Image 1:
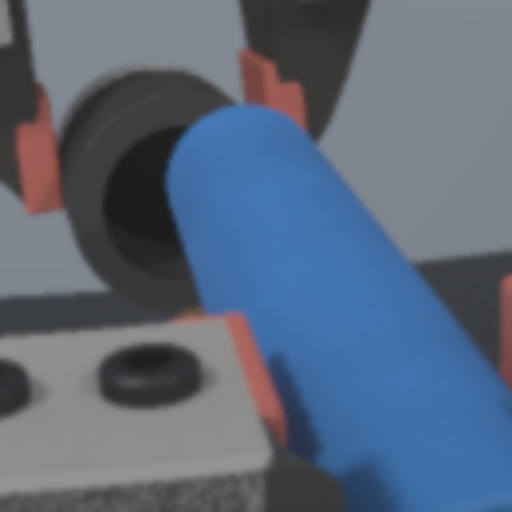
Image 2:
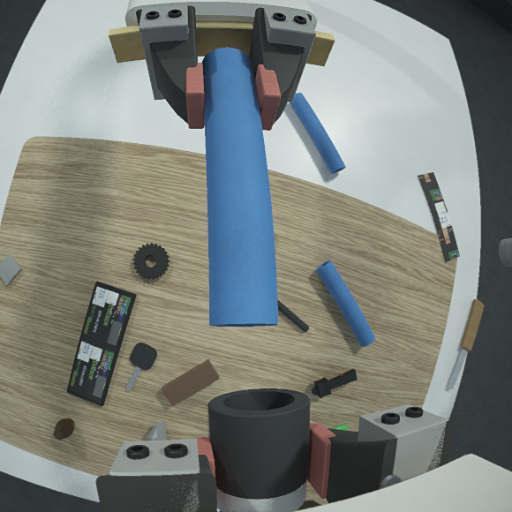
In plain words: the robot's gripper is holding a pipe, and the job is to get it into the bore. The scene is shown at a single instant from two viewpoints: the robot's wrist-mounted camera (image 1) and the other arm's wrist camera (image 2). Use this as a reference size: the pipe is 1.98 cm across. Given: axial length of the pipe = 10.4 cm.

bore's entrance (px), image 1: (182,203)
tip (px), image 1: (244,179)
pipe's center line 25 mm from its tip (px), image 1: (276,239)
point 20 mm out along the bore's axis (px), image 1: (206,236)
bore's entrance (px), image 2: (258,399)
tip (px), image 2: (243,325)
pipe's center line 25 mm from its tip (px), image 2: (241,241)
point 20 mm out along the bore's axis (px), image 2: (256,338)
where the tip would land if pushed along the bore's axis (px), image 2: (247,408)
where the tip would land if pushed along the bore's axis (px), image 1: (210,145)
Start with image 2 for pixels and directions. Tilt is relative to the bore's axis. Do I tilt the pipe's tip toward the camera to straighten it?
No.
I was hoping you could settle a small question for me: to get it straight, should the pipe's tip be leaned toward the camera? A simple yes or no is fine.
No
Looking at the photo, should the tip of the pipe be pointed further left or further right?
It should be pointed further right.
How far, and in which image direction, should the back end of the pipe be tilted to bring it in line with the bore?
3° to the left
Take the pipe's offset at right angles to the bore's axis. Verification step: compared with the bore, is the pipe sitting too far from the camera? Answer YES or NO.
NO
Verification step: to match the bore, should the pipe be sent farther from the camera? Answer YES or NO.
YES
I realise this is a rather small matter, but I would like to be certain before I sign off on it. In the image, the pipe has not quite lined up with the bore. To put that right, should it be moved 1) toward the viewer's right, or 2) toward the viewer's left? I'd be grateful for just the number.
1
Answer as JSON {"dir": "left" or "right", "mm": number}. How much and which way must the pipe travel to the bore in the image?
{"dir": "right", "mm": 3.5}
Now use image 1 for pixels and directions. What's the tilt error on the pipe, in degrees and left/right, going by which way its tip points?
3° right
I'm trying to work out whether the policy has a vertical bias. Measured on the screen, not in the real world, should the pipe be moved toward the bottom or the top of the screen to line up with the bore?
Bottom
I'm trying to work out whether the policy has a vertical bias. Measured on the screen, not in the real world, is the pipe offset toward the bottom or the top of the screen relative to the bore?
Top
